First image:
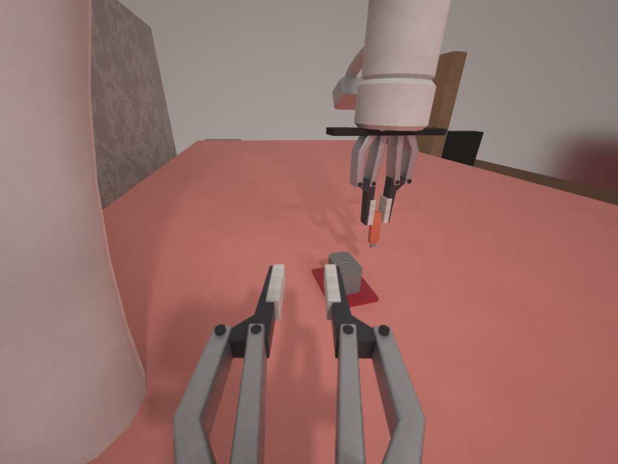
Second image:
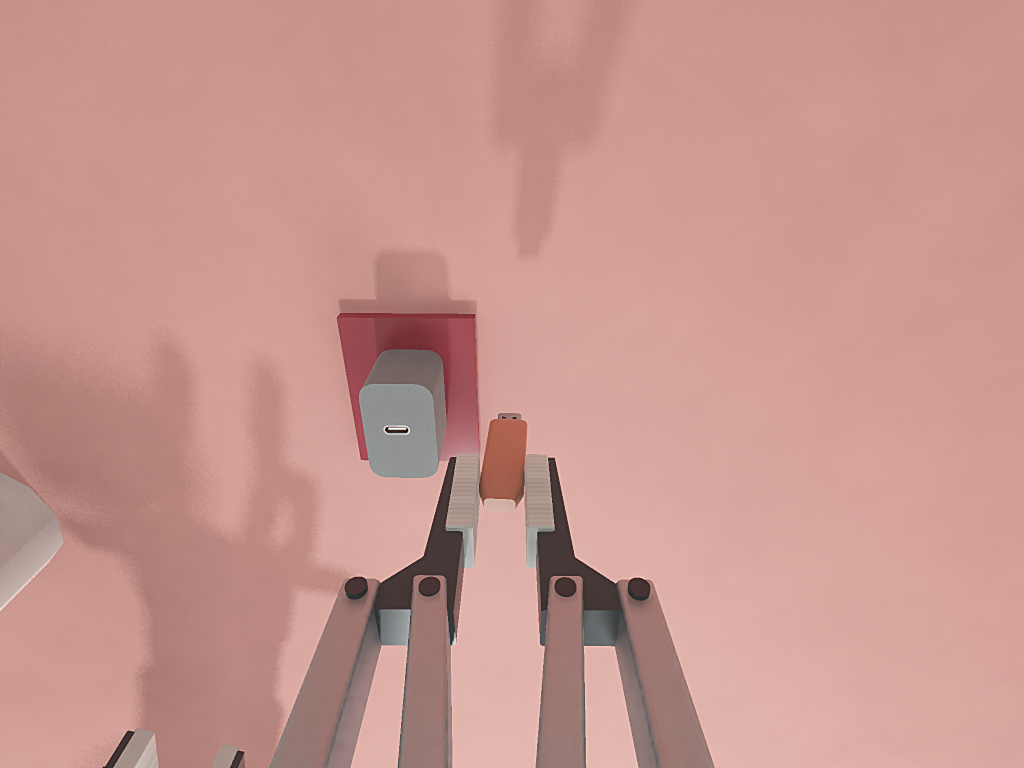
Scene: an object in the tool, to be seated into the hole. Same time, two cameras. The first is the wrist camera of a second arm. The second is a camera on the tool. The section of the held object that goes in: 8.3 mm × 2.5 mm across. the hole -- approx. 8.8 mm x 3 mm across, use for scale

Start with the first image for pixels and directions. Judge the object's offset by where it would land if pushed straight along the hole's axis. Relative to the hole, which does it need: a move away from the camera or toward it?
toward
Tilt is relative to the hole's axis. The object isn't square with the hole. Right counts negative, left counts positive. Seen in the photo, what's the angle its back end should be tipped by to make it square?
-3°
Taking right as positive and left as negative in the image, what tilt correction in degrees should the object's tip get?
-3°
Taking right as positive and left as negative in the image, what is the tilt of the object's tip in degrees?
3°
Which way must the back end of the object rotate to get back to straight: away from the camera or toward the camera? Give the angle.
Away from the camera, 2°
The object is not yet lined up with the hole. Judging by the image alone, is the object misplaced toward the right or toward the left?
Toward the right
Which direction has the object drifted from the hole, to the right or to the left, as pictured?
It has drifted to the right.
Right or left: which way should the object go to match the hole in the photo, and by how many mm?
Left, 30.7 mm
